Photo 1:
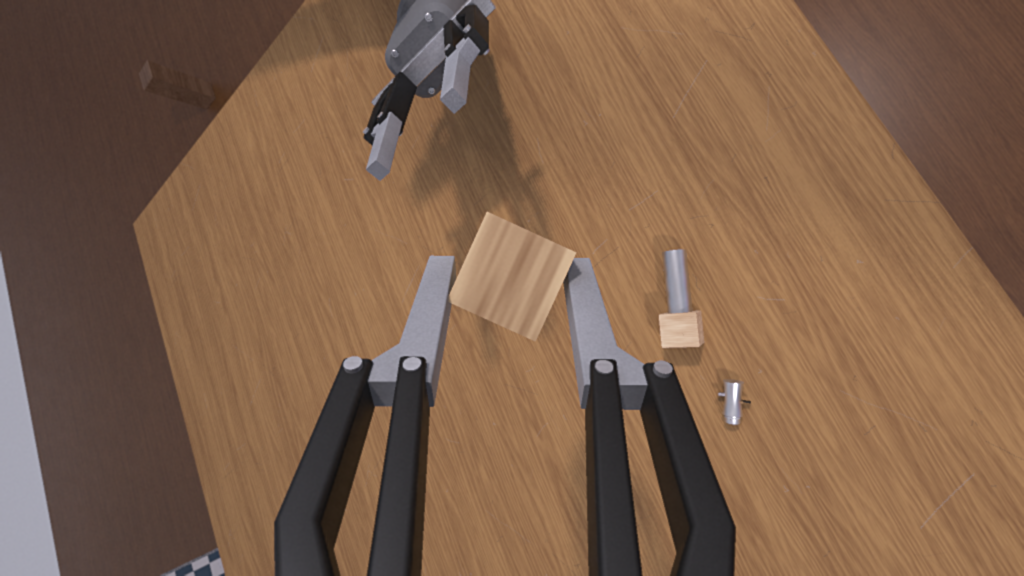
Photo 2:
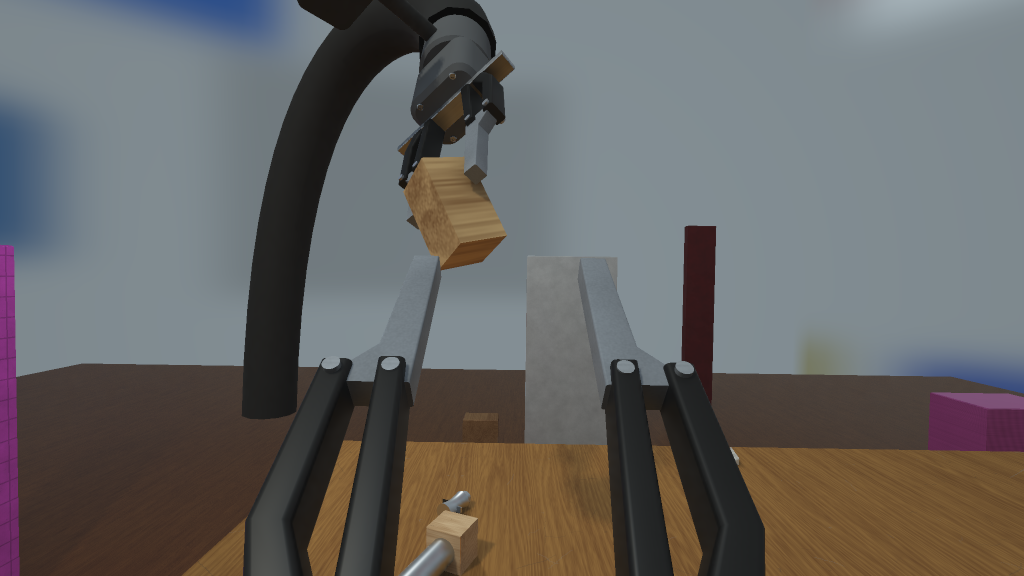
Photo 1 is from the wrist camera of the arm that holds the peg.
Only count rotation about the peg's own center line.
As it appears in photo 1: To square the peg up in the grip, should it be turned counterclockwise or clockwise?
Counterclockwise
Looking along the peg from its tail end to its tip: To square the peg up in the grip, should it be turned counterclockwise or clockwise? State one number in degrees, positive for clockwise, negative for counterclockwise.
-23.7
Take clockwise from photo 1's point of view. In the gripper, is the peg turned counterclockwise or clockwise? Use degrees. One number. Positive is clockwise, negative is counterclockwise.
23.7
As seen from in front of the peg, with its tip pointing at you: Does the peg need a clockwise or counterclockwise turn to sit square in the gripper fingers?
Clockwise
